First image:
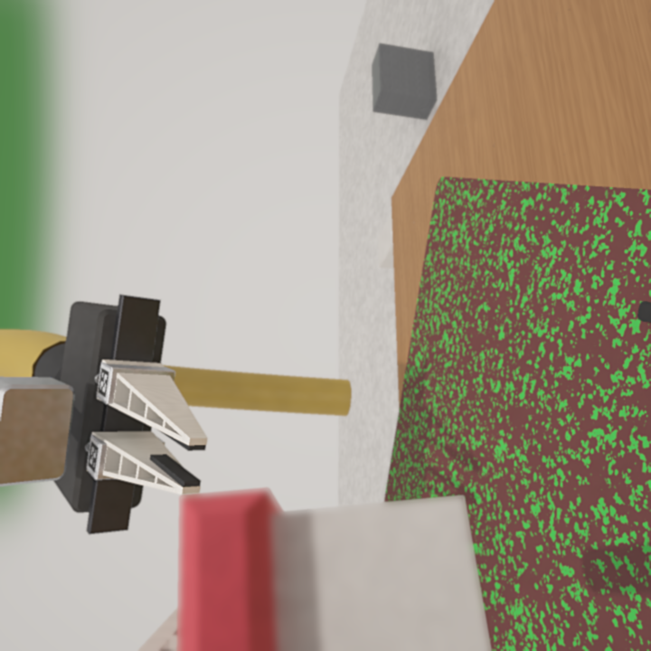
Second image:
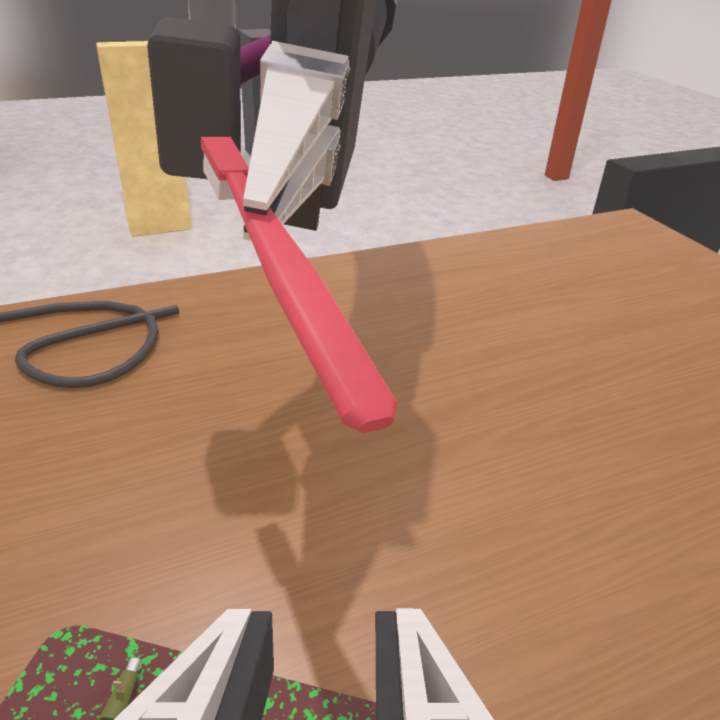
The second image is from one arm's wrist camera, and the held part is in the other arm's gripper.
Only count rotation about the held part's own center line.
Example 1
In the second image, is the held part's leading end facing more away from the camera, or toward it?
Toward
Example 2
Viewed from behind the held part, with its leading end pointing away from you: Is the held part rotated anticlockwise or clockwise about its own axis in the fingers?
Anticlockwise
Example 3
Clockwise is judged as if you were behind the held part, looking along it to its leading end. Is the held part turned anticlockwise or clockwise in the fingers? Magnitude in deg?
5 degrees anticlockwise
